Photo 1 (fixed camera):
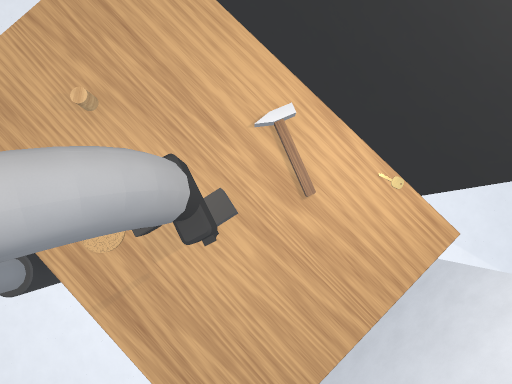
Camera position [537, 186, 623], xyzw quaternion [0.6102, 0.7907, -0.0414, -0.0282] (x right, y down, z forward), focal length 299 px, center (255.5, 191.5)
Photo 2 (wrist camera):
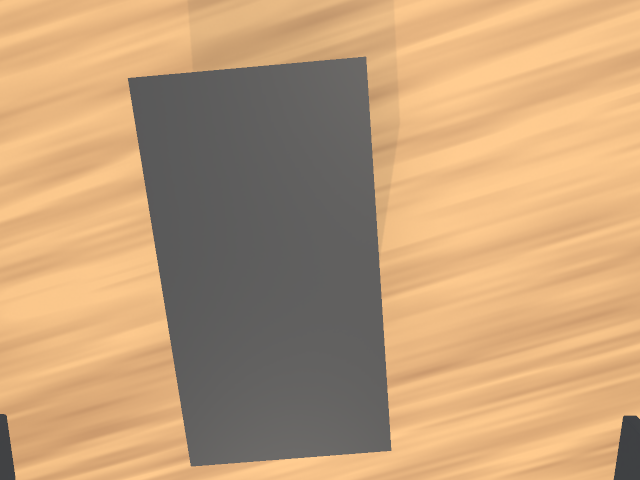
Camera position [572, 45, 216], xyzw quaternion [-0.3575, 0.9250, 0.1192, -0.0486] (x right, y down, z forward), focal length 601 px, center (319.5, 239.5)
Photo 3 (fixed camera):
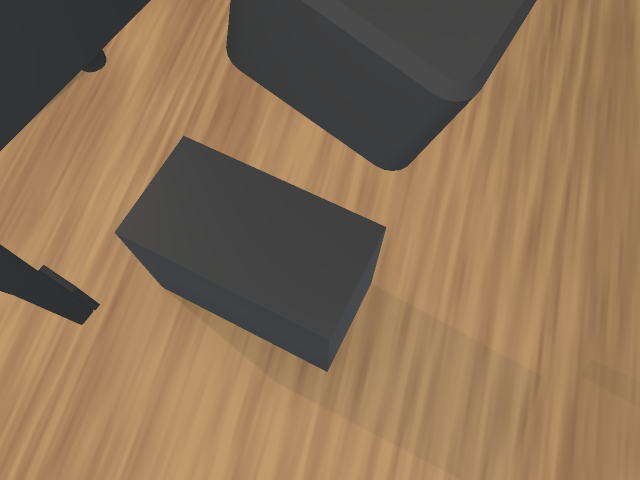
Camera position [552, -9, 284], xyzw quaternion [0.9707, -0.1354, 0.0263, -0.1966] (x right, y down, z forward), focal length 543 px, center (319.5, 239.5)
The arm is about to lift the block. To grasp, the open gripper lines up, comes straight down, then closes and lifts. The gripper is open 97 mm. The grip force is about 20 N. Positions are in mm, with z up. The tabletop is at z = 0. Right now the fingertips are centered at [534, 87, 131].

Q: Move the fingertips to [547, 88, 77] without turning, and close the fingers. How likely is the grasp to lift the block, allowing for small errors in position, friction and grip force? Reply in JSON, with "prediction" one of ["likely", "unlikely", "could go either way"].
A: {"prediction": "unlikely"}

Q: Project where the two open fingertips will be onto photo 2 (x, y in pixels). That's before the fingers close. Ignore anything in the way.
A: [76, 286] and [475, 287]

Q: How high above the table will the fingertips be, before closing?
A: 77 mm
